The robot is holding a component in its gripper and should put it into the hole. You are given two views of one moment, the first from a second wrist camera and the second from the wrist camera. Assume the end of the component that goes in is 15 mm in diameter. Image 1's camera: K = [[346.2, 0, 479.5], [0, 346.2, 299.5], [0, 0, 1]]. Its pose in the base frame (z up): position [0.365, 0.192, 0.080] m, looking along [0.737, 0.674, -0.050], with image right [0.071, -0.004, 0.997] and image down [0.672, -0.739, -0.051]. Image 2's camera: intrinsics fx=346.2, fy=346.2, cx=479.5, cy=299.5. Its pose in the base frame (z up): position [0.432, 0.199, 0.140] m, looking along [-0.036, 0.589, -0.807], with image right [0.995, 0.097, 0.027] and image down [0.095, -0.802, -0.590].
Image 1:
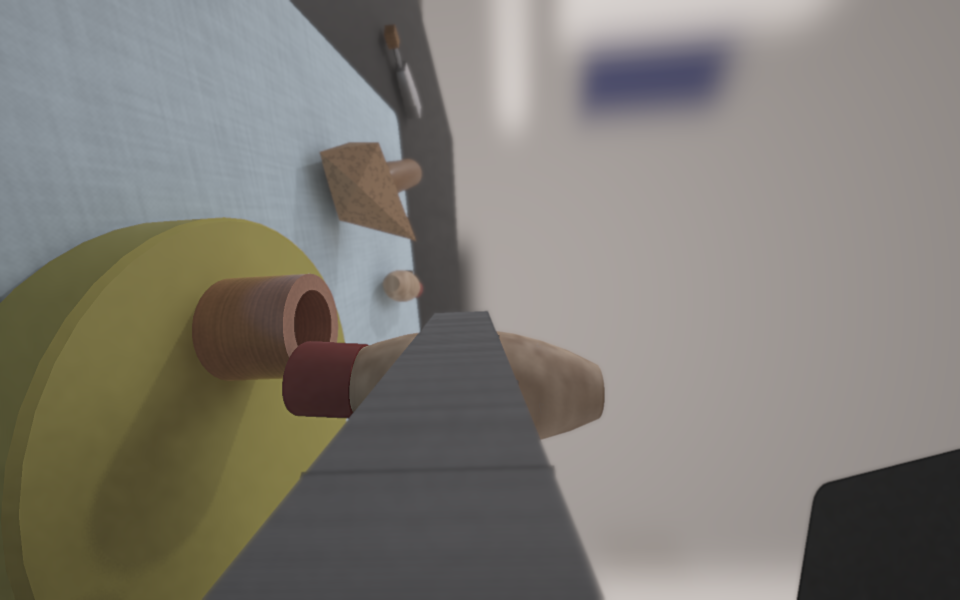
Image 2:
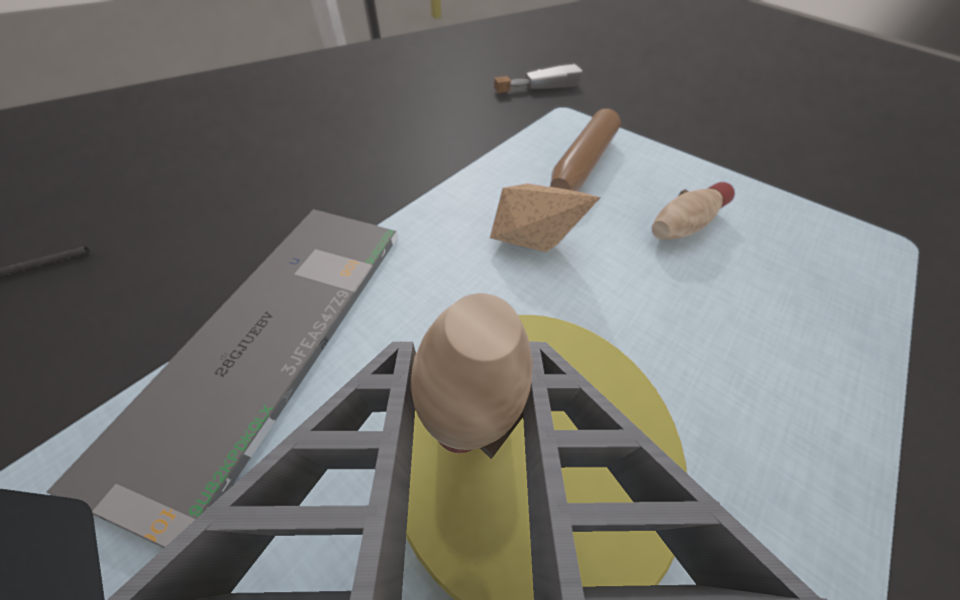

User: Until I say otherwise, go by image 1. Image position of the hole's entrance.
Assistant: (314, 325)
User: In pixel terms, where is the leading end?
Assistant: (302, 377)
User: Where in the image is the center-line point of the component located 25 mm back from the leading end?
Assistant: (423, 383)
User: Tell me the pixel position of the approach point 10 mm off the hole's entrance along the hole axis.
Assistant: (355, 323)
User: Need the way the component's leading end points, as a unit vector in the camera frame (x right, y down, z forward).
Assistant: [-1.00, -0.04, 0.02]
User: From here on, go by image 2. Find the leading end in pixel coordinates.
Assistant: (459, 425)
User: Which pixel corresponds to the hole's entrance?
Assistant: (473, 379)
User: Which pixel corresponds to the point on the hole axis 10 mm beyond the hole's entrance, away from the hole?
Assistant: (473, 366)
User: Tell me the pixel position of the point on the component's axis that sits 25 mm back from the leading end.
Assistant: (466, 399)
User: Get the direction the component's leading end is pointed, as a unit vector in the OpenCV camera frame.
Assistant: [-0.10, 0.54, 0.83]
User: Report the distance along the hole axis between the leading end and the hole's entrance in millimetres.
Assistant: 3.5 mm
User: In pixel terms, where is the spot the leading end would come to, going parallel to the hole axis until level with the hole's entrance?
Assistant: (460, 429)
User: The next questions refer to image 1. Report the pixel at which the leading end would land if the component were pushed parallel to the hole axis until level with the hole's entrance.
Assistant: (285, 378)
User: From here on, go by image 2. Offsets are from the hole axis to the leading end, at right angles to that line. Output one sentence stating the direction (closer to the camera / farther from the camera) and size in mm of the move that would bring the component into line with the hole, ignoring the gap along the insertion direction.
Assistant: Move it 15.3 mm farther from the camera.
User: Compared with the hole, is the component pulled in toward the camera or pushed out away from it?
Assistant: Pulled in
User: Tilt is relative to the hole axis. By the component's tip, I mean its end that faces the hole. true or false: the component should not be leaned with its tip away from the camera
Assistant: true
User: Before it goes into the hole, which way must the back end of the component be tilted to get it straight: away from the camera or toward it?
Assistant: The back end must be tilted 3° away from the camera.
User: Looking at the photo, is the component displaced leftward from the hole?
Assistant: Yes
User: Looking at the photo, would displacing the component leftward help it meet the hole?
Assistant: No
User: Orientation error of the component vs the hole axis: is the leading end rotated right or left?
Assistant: Left
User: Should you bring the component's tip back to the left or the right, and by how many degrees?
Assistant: The right, 4°
